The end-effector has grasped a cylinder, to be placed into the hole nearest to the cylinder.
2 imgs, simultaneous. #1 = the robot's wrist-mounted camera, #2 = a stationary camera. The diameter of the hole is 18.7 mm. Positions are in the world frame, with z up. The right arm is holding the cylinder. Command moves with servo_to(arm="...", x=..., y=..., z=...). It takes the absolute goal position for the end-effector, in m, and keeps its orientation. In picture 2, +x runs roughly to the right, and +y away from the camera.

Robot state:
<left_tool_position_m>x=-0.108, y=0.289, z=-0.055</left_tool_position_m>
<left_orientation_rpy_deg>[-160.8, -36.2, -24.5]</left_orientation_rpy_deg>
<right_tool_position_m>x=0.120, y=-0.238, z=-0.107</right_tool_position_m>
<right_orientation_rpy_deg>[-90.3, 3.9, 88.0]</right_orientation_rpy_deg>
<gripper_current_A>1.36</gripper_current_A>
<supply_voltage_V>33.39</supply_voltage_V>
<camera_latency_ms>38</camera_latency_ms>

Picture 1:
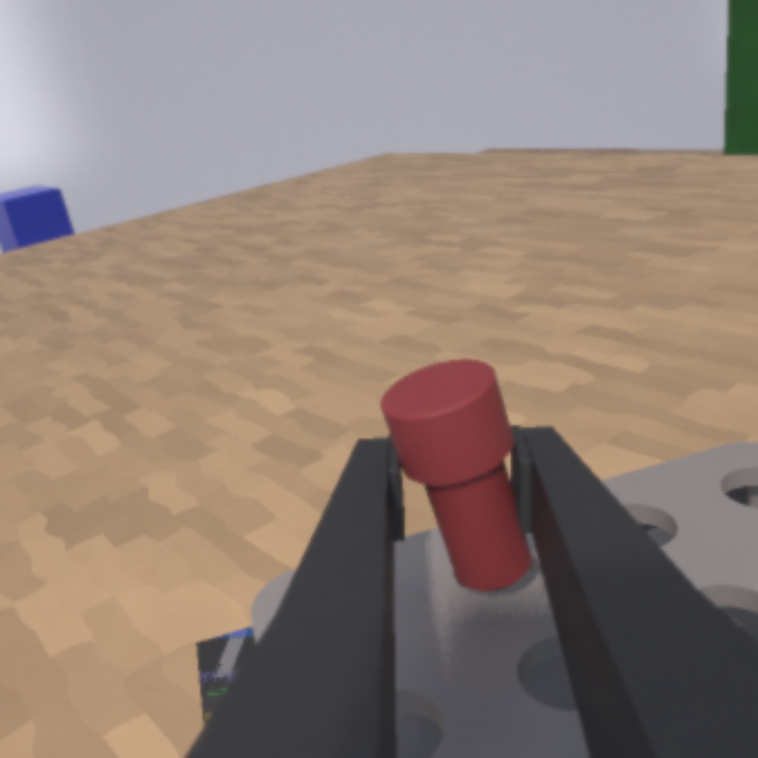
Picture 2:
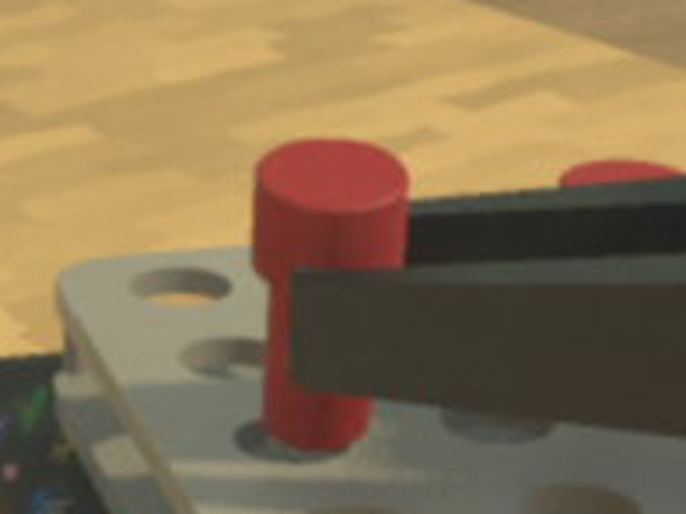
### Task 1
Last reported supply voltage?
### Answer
33.39 V
